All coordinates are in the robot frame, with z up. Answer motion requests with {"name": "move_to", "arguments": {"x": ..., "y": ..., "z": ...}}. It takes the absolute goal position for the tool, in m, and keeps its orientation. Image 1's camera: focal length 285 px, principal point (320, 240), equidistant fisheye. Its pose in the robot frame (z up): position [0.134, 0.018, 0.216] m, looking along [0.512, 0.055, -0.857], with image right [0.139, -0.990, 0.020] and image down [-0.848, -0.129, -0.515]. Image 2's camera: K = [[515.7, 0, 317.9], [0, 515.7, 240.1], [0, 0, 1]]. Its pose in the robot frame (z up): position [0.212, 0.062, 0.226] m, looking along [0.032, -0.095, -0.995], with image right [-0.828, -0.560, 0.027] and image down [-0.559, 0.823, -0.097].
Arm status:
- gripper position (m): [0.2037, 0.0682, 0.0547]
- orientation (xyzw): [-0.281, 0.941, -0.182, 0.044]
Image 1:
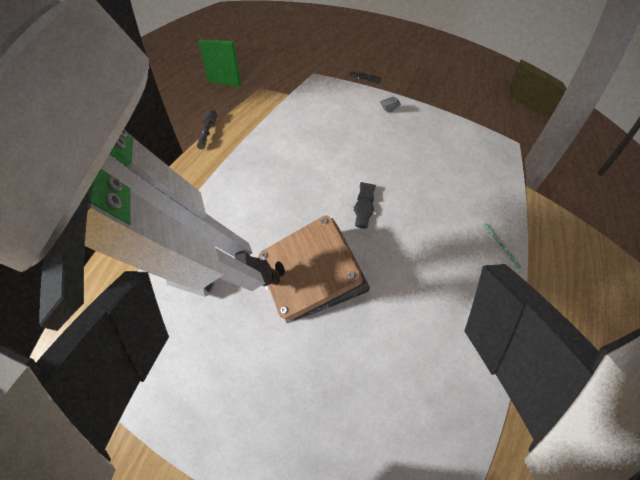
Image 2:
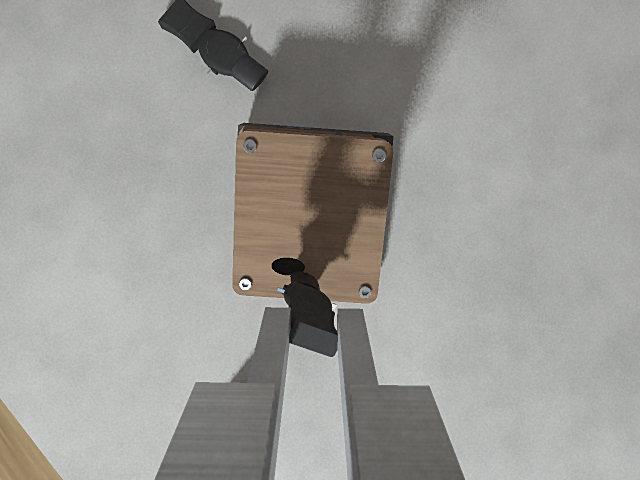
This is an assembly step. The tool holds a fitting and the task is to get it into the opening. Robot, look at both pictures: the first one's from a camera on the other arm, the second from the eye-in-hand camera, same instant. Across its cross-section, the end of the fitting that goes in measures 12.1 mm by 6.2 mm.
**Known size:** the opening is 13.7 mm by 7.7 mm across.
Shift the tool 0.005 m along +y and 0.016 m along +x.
{"name": "move_to", "arguments": {"x": 0.2197, "y": 0.0732, "z": 0.0547}}
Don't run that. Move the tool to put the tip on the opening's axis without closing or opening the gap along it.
{"name": "move_to", "arguments": {"x": 0.2115, "y": 0.0684, "z": 0.0562}}
